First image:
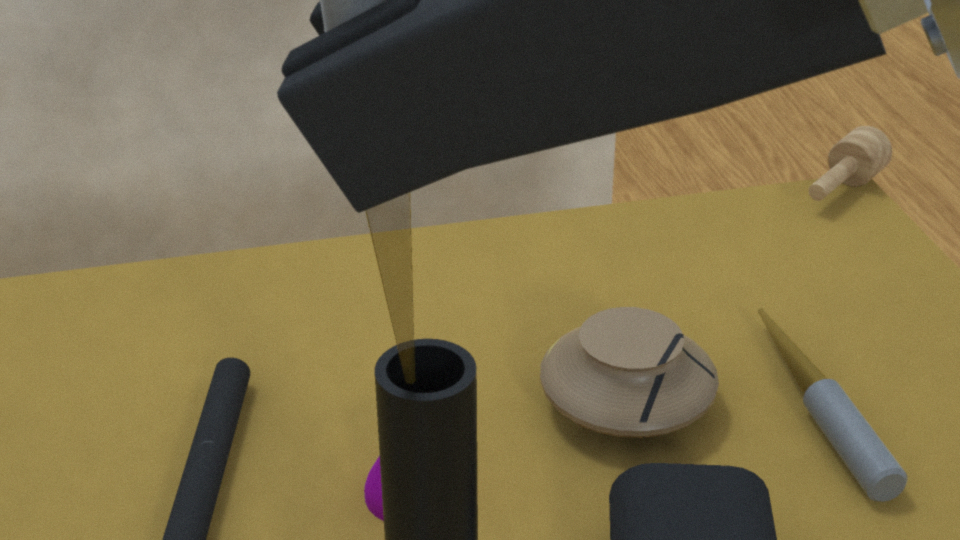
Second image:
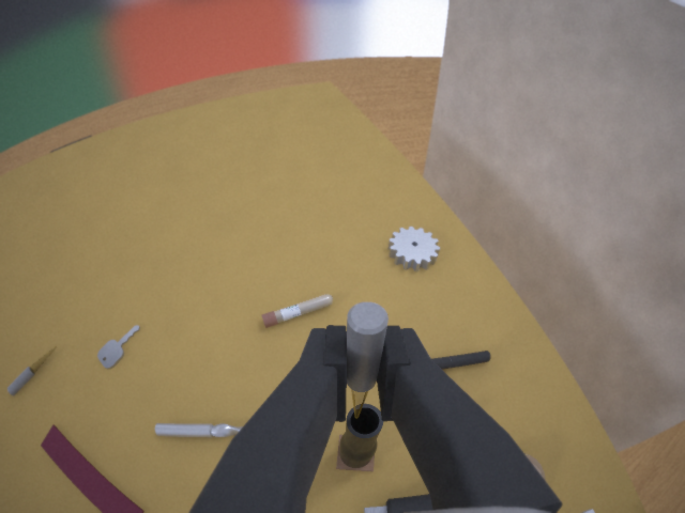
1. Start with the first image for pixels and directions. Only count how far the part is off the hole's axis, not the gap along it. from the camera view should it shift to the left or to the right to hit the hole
to the right
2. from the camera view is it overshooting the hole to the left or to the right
to the left
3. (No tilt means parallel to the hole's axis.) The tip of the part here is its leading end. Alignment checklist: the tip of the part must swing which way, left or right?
left
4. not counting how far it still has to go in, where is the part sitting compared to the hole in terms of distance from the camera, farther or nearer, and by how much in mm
nearer, 3.3 mm
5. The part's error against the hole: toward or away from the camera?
Toward
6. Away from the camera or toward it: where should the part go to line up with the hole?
Away from it
